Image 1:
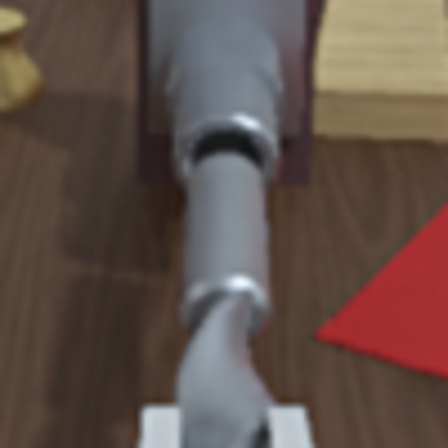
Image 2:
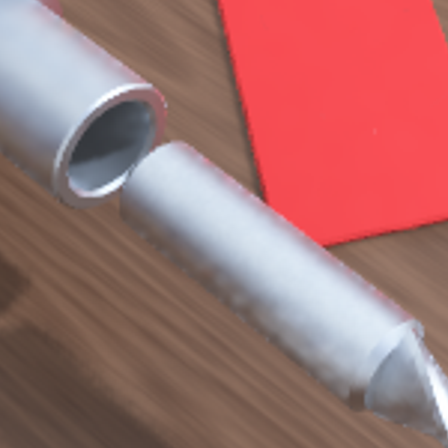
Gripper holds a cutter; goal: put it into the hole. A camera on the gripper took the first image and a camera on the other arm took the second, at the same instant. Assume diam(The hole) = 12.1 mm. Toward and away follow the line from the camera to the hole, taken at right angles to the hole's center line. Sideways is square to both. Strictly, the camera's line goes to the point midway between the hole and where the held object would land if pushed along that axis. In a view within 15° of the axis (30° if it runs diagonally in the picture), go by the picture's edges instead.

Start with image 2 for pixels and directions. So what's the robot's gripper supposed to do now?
It's lined up and straight, so push it straight in.
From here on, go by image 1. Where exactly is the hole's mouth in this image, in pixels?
[226, 164]
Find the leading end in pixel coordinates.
[225, 183]
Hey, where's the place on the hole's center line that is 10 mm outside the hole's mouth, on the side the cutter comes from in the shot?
[226, 192]
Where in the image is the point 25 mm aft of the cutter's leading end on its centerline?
[225, 266]
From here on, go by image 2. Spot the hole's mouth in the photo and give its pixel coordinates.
[113, 148]
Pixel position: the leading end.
[151, 179]
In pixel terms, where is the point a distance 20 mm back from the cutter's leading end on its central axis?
[273, 276]
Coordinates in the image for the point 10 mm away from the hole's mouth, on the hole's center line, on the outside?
[171, 193]
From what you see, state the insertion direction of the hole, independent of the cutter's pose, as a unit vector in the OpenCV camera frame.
[-0.75, -0.48, 0.46]
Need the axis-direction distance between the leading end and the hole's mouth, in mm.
6.7
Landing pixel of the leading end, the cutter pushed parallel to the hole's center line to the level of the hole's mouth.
[112, 149]
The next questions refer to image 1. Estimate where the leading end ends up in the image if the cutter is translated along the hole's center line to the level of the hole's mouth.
[225, 164]
